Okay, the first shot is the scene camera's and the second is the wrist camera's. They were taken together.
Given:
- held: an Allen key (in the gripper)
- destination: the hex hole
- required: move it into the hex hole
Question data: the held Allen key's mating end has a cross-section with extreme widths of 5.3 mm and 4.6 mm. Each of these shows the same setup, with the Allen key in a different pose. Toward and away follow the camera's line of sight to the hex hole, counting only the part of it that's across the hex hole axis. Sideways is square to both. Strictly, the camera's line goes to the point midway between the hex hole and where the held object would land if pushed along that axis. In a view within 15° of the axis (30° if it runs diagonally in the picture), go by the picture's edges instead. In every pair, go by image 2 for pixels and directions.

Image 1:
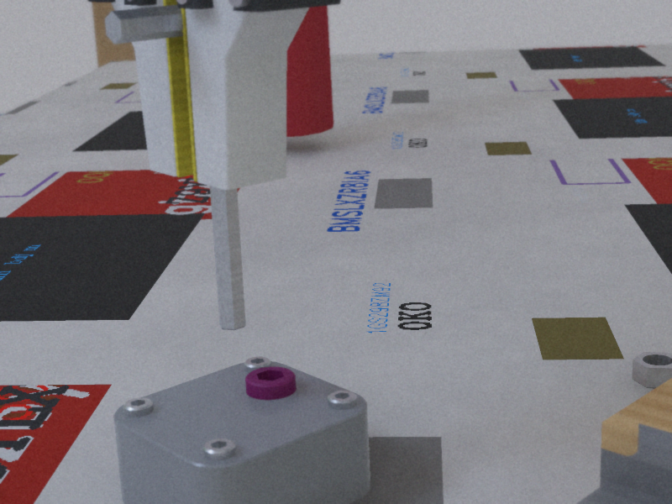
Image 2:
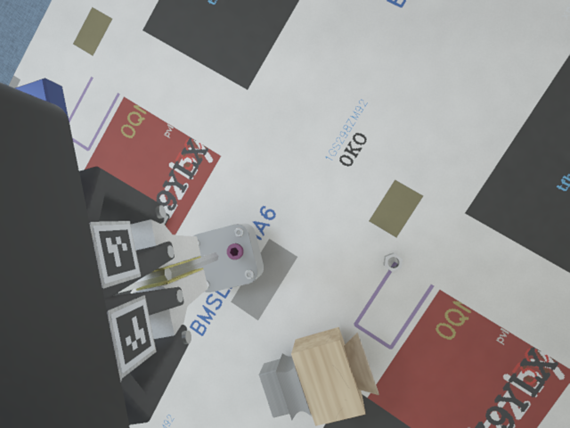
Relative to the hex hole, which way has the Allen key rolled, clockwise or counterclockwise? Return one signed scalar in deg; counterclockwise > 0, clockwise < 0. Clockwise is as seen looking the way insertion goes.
+0.8

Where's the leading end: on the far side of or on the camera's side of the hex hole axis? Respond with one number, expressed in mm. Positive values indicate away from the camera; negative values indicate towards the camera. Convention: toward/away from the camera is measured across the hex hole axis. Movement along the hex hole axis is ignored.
+7.8

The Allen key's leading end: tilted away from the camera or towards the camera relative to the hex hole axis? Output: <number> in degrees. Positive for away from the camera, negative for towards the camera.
+0.1
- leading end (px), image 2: (214, 256)
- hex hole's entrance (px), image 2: (234, 251)

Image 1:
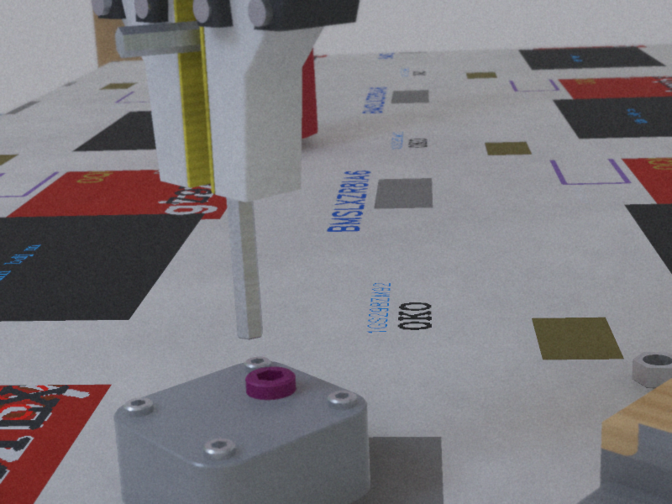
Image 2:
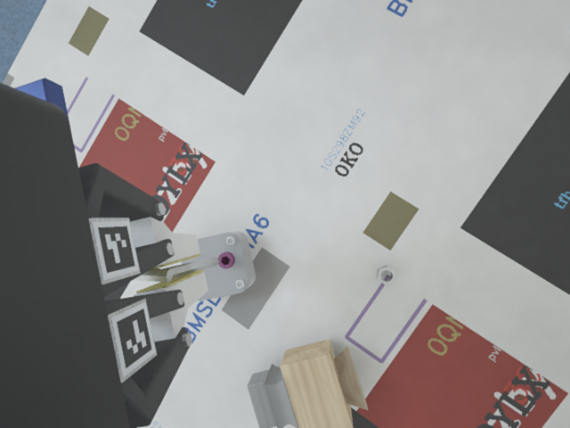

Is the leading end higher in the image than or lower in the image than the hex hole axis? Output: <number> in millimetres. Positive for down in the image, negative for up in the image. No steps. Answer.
-1.9

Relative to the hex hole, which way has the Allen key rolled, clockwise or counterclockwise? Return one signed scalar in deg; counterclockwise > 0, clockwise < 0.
-14.1

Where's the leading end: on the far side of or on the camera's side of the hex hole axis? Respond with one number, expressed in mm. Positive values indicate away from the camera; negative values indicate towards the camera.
+2.9

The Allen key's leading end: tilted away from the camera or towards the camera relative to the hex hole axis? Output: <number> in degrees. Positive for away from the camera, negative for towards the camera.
+1.4
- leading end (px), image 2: (214, 261)
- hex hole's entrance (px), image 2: (225, 260)
